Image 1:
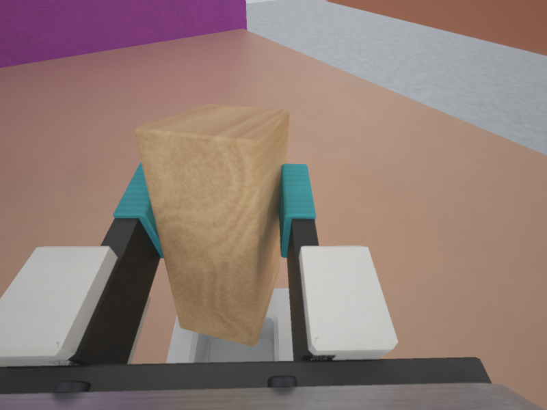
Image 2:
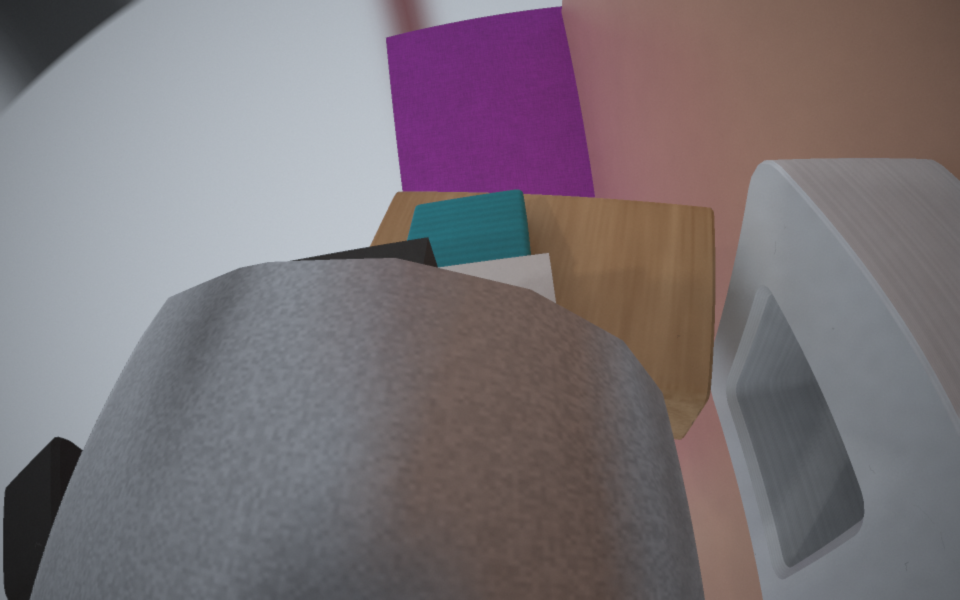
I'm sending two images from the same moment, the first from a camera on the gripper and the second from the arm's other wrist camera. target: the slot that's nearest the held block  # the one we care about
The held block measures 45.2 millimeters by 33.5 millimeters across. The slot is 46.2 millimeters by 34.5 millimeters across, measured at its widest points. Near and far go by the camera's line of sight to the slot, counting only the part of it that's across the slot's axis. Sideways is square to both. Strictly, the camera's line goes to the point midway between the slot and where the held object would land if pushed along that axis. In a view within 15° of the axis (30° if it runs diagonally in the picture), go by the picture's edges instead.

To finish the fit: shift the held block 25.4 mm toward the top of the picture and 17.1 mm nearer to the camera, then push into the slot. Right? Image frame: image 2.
No. That move goes the wrong way. Tilt the held block's tail end 15.3° toward the bottom of the picture and 9.2° nearer to the camera, pivoting on its tip. Turn it 15.1° anticlockwise, as seen from its tail end. Shift the held block 25.4 mm toward the bottom of the picture and 17.1 mm nearer to the camera. Then guide it straight in.

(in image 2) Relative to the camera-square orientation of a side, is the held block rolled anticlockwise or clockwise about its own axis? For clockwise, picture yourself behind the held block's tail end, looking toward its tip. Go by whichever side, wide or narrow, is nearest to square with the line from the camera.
anticlockwise

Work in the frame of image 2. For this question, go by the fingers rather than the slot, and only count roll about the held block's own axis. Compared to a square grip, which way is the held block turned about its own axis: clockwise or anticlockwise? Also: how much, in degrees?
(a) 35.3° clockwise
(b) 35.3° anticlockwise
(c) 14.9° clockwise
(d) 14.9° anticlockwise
c
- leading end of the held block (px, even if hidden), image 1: (235, 294)
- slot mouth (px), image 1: (233, 374)
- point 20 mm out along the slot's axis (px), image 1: (228, 363)
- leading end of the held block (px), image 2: (702, 327)
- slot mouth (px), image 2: (779, 438)
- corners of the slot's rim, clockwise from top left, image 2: (762, 288), (861, 516), (777, 573), (726, 391)
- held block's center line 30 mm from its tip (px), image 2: (575, 312)
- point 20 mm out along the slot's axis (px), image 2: (684, 457)
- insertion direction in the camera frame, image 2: [0.98, -0.12, -0.15]
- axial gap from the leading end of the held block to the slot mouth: 7.6 mm
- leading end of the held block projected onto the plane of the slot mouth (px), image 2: (732, 323)
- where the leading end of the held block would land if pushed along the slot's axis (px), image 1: (236, 300)
